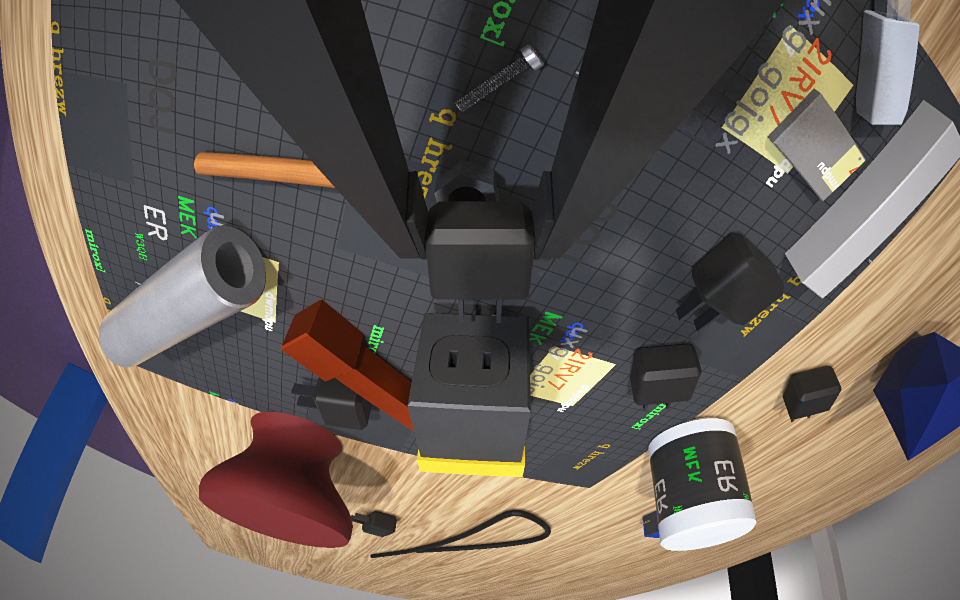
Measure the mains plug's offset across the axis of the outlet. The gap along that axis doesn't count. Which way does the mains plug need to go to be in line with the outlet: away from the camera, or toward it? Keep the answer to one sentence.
It needs to go toward the camera.
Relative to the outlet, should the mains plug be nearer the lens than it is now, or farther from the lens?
Nearer
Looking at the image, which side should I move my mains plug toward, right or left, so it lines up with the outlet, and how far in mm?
Left, 4 mm
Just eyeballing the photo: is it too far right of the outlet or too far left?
It's too far right.
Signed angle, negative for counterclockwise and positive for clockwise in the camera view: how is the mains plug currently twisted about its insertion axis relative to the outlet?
-3.1°
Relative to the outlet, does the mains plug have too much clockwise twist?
No.
